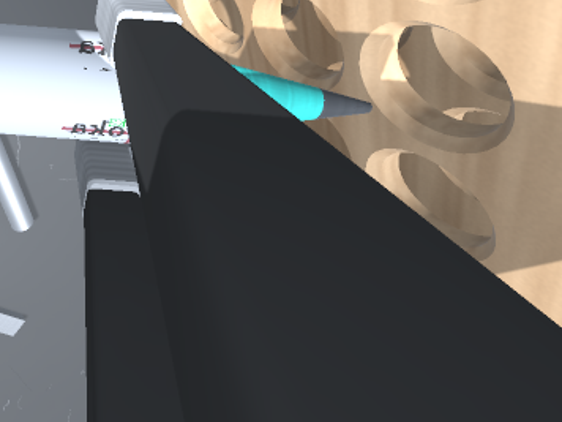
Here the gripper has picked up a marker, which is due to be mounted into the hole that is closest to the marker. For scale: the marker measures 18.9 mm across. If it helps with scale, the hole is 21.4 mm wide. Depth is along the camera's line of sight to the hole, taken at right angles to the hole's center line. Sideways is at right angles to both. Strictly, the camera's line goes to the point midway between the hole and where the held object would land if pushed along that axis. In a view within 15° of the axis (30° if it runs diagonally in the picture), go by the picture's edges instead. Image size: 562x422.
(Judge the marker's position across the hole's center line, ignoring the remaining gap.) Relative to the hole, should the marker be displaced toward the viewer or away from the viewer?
Toward the viewer

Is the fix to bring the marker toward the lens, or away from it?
Toward the lens, 3.7 mm.

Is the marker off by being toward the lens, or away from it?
Away from the lens, 3.7 mm.

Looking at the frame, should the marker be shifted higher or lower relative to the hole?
Lower

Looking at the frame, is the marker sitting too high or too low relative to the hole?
Too high

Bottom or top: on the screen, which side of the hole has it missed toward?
top

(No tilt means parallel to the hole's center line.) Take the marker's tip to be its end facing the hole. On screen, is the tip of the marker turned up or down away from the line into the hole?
down

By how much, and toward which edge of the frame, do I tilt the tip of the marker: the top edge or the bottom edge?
33° toward the top edge
